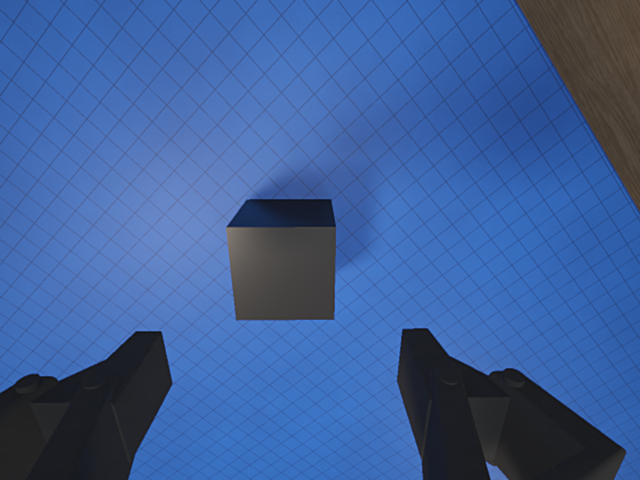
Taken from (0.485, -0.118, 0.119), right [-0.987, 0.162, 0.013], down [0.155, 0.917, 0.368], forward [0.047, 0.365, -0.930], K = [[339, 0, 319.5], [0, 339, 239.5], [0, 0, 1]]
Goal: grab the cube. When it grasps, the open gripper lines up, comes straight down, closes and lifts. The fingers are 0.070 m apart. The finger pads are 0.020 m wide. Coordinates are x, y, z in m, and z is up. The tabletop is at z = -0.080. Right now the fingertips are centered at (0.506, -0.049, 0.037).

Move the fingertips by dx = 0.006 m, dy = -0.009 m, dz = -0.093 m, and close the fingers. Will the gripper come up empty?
No.
